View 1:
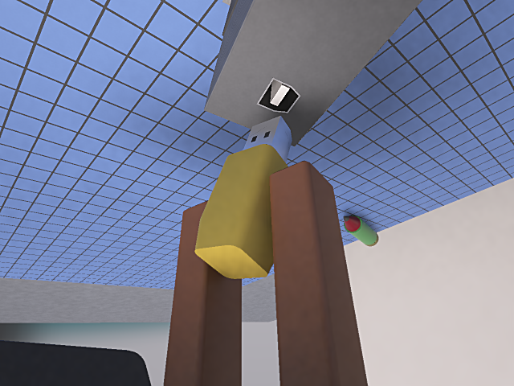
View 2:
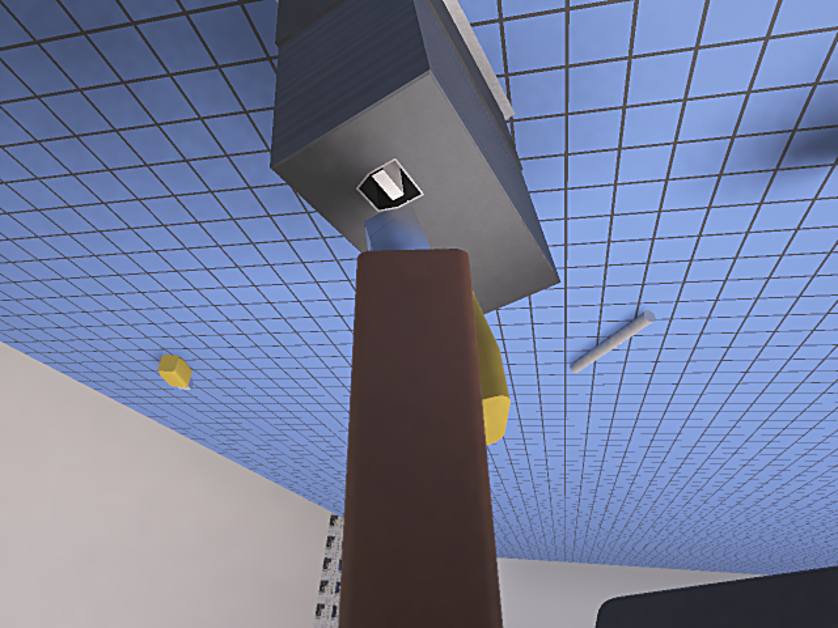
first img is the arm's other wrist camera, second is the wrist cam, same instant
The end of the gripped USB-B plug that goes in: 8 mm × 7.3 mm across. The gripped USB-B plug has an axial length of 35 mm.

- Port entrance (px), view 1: (279, 98)
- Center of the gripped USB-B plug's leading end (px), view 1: (274, 131)
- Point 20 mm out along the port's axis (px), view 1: (275, 158)
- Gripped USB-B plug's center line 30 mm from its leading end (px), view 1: (239, 239)
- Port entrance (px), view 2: (388, 188)
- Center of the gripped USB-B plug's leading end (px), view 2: (389, 230)
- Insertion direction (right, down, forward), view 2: [-0.12, -0.79, 0.60]
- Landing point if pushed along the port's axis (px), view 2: (383, 183)
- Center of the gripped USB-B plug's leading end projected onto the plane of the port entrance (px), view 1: (277, 101)
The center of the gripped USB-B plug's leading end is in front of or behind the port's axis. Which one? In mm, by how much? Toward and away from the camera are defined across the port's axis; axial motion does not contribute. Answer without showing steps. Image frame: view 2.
In front, 1.2 mm
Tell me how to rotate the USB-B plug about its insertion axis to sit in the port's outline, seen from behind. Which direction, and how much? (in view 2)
Counterclockwise, 30 degrees
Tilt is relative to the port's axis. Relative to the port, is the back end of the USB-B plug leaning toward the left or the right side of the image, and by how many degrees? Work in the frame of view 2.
Toward the right side, 8 degrees
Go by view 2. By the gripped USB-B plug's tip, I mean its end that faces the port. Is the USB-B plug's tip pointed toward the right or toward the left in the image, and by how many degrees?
Toward the left, 8°
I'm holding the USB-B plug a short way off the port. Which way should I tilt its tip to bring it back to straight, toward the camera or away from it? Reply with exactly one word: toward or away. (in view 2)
toward
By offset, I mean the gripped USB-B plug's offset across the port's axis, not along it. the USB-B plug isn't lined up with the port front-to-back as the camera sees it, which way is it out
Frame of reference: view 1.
back, away from the camera
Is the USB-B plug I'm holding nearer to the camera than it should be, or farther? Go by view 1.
It's farther than it should be.
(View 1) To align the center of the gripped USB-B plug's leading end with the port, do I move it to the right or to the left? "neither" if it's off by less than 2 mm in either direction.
neither
